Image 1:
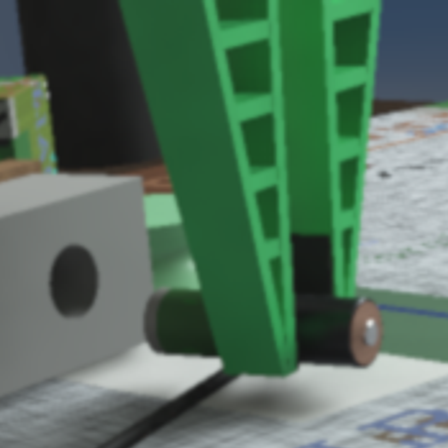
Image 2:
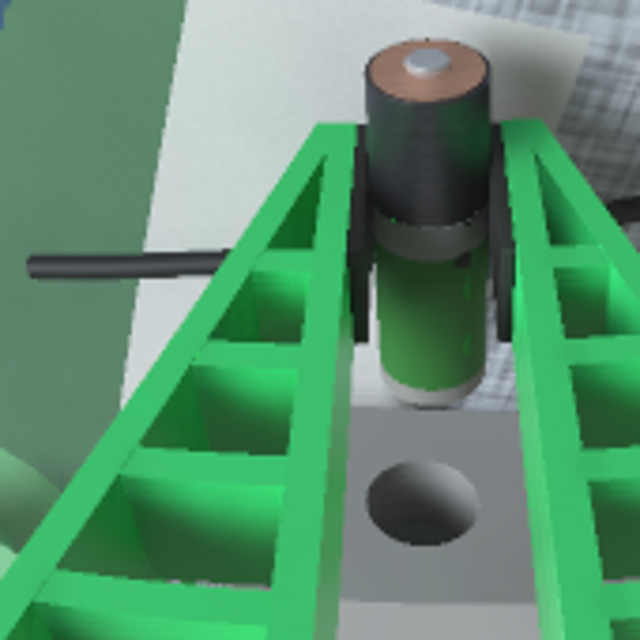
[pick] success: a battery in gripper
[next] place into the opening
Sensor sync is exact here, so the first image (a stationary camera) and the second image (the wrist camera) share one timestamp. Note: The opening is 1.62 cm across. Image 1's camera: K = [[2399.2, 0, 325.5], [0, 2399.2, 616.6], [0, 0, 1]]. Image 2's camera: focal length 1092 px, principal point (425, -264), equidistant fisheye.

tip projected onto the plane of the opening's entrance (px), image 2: (421, 464)
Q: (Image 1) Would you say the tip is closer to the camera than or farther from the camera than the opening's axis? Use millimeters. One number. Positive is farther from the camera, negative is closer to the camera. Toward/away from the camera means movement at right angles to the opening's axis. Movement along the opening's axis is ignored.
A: 2.0
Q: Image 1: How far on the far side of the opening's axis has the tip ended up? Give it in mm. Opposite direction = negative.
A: 2.0
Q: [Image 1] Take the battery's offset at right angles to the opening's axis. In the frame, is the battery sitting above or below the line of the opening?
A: Below
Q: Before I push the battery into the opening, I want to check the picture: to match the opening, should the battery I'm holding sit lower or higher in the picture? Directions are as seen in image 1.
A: higher
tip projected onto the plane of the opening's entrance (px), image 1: (78, 314)
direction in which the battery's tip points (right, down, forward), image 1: [-0.87, -0.11, 0.49]
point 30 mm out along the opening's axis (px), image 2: (439, 374)
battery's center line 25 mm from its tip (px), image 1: (261, 327)
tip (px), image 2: (433, 369)
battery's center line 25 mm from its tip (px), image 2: (431, 236)
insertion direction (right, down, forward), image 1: [-0.82, -0.13, 0.56]
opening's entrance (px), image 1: (74, 282)
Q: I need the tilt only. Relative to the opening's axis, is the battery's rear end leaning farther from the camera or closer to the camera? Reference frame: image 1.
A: farther
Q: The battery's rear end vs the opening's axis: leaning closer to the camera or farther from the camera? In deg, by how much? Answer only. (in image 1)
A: 5° farther
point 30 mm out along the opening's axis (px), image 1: (182, 289)
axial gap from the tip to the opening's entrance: 23.0 mm
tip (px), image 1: (160, 321)
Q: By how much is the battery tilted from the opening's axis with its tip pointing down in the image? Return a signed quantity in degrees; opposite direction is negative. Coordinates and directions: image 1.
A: 1
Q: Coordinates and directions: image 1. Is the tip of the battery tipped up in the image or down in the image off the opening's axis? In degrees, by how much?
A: 1° down
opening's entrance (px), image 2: (422, 502)
